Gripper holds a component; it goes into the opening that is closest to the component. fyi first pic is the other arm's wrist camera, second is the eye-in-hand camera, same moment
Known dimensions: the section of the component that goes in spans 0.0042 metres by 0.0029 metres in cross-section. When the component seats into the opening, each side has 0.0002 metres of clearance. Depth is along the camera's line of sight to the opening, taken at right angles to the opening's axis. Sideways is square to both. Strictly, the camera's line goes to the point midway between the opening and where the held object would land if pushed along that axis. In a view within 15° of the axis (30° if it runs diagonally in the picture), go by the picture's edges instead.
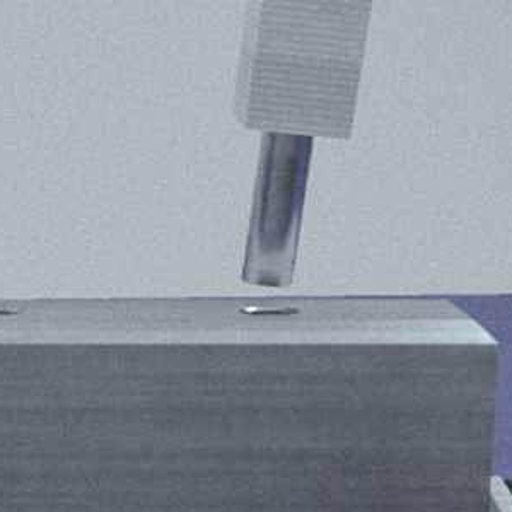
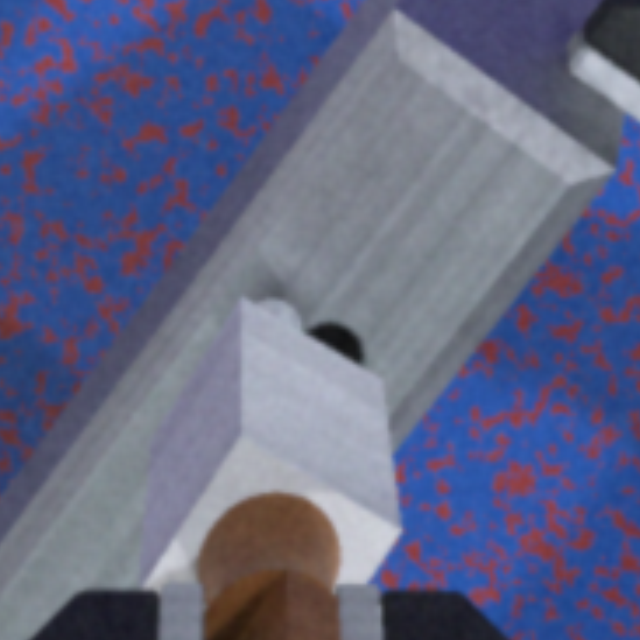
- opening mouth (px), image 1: [268, 311]
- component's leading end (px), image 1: [266, 282]
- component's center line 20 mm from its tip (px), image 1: [302, 35]
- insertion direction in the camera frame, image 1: [0.00, 0.97, 0.23]
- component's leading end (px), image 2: [265, 335]
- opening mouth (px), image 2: [323, 365]
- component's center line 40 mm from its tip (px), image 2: [269, 607]
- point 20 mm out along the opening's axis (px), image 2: [270, 499]
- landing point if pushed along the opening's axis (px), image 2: [270, 324]
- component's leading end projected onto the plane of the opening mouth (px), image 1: [265, 304]
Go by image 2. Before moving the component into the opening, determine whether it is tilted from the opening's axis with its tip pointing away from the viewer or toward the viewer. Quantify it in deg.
away, 5°
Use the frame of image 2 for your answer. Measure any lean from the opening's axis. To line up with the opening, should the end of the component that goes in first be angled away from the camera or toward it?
toward
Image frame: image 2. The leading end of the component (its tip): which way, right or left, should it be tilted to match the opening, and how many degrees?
Right, 7°
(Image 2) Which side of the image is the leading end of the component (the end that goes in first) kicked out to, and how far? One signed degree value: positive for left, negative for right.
7°
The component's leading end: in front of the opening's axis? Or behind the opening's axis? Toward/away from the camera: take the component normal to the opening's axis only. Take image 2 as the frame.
in front
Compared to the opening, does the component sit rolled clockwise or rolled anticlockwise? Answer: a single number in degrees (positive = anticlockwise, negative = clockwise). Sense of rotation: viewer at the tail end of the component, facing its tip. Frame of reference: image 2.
3
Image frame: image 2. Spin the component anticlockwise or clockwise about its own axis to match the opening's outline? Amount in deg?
clockwise, 3°
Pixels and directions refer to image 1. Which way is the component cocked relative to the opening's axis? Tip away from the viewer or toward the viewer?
away
